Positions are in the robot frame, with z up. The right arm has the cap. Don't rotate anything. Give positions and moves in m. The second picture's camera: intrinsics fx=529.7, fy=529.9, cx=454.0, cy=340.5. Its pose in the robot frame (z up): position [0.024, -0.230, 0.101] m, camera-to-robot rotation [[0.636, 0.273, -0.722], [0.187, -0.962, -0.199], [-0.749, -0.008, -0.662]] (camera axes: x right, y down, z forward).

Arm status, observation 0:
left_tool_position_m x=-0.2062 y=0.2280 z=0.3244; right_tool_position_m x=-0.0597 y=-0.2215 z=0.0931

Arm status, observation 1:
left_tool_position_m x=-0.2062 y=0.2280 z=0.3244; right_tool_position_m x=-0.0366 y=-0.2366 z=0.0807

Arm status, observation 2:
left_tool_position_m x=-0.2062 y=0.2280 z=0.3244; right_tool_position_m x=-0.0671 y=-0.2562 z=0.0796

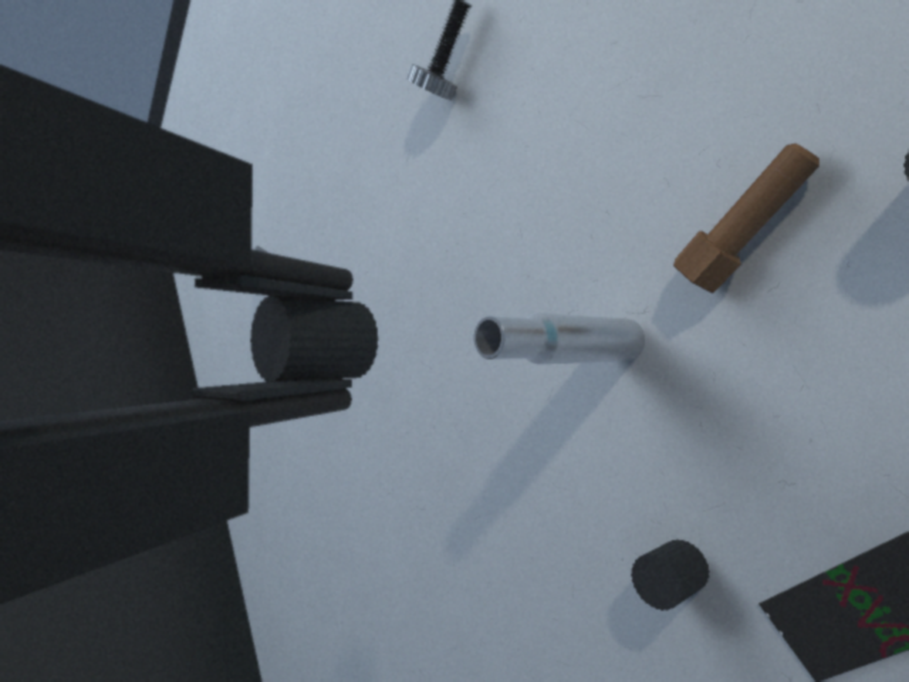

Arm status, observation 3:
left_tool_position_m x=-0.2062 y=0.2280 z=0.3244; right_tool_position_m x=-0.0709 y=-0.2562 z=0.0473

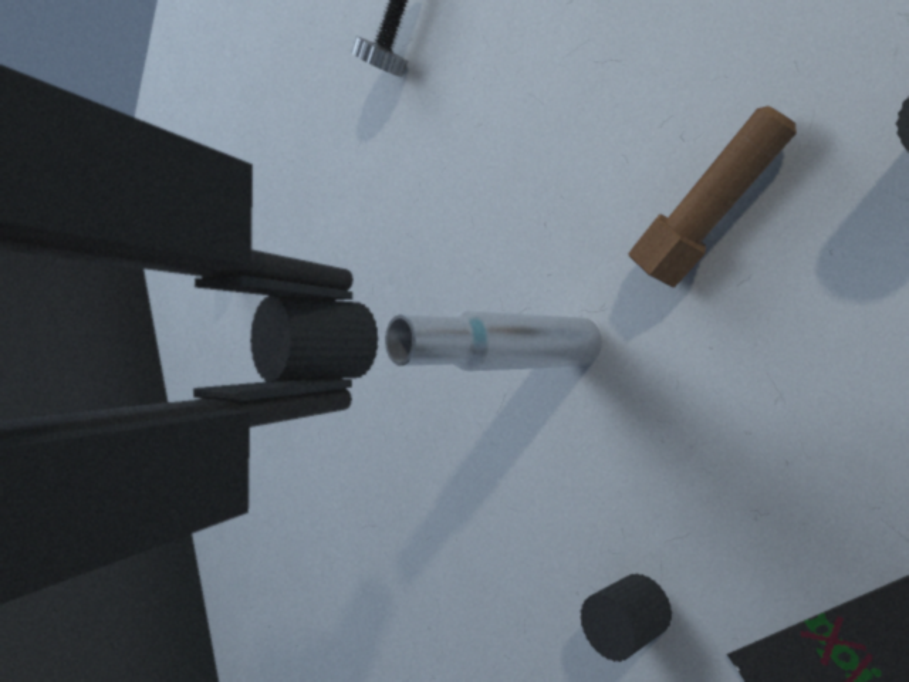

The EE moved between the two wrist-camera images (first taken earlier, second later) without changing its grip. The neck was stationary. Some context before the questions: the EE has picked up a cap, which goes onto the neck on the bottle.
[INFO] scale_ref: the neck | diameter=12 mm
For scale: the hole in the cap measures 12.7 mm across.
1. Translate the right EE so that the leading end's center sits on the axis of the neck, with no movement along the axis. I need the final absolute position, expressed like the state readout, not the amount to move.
x=-0.0710 y=-0.2561 z=0.0473
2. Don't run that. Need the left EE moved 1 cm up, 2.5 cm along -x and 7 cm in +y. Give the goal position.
x=-0.2312 y=0.2980 z=0.3344
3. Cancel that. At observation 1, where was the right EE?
x=-0.0366 y=-0.2366 z=0.0807
